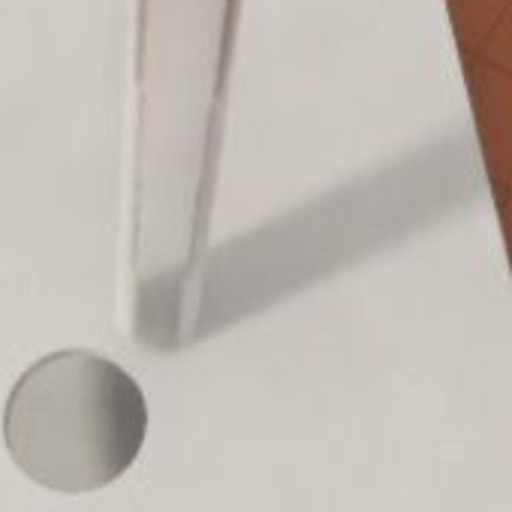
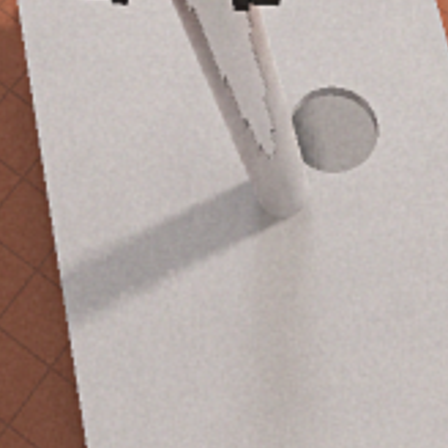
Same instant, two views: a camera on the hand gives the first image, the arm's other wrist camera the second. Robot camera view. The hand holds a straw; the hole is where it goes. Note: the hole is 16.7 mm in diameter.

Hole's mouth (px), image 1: (75, 419)
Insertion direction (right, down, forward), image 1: [0.02, 0.41, 0.91]
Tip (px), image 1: (157, 315)
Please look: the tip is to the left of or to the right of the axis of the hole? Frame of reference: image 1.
Right
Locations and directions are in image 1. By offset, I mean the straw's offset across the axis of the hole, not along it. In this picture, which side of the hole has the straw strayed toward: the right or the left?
It has strayed toward the right.
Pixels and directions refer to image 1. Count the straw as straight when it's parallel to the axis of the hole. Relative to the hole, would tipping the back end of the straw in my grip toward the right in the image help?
No
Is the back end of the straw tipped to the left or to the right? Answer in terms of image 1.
right
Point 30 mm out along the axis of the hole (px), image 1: (45, 364)
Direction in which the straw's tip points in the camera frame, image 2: [0.12, 0.32, 0.94]
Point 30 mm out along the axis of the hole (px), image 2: (341, 66)
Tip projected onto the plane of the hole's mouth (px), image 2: (283, 191)
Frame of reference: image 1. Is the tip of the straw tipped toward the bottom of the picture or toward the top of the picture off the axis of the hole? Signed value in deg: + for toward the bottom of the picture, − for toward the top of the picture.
5
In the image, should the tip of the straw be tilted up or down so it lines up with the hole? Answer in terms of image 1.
up
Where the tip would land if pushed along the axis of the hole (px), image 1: (157, 317)
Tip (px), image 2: (283, 190)
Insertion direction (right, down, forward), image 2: [0.02, 0.41, 0.91]
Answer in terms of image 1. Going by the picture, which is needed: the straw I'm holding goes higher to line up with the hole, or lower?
lower
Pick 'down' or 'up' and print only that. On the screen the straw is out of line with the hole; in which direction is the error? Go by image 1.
up
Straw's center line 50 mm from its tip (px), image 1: (172, 151)
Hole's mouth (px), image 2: (332, 129)
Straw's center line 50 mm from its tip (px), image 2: (257, 117)
